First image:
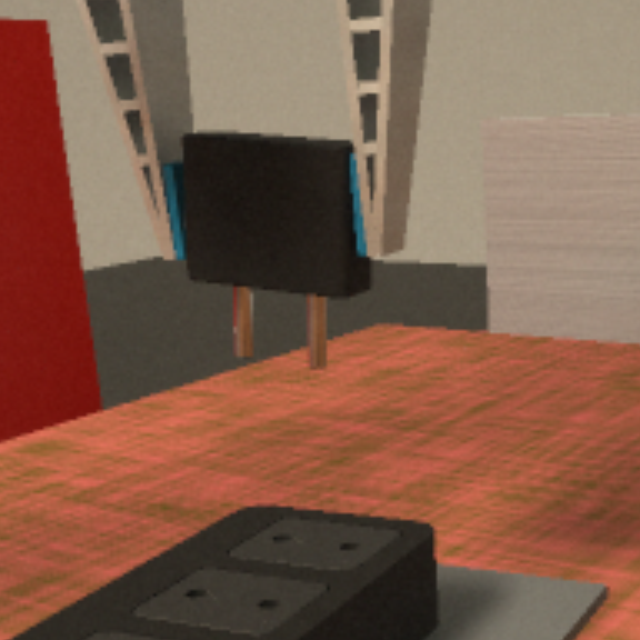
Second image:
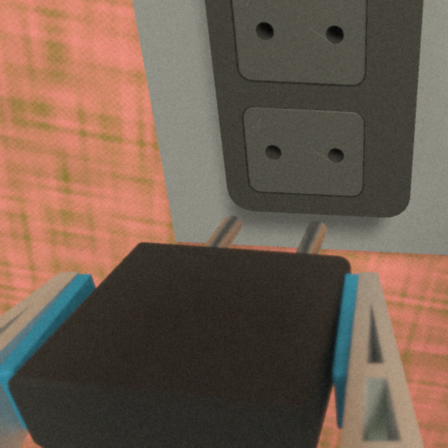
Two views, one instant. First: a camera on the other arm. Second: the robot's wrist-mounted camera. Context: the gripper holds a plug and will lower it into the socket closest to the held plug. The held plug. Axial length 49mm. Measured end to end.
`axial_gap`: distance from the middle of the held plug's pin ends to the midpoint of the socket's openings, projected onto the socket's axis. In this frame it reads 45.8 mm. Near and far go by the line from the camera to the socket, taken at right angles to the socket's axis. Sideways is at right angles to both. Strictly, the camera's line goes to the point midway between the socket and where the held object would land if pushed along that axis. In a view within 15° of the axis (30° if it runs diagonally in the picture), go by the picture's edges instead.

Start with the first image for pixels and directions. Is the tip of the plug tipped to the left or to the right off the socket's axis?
left

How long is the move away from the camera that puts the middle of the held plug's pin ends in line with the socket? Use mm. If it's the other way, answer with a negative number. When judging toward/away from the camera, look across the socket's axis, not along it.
3.1

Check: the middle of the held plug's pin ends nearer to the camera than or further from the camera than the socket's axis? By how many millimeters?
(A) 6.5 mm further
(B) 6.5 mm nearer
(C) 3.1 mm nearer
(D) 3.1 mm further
C

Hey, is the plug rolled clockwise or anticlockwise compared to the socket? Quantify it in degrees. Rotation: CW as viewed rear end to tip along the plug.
2° anticlockwise

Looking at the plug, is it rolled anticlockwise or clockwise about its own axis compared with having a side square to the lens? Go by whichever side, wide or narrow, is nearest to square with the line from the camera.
clockwise

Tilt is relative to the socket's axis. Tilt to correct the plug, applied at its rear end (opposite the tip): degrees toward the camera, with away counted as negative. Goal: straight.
-3°

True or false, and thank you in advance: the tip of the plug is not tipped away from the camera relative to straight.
False

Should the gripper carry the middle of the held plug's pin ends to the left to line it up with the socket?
no

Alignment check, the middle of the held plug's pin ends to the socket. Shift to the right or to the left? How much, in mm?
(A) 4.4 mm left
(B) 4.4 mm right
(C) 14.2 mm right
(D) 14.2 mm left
B
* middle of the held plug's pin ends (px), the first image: (280, 361)
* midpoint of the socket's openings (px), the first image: (315, 542)
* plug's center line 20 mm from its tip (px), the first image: (279, 274)
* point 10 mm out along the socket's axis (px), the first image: (312, 503)
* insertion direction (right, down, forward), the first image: [0.04, 0.94, 0.33]
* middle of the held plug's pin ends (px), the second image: (275, 225)
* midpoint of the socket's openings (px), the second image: (304, 154)
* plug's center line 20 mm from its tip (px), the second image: (241, 285)
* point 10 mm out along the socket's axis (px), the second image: (298, 169)
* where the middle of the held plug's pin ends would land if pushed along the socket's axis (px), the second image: (310, 139)
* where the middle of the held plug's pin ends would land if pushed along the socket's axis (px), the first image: (297, 548)

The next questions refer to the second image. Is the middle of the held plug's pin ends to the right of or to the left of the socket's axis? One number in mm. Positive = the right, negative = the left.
0.1
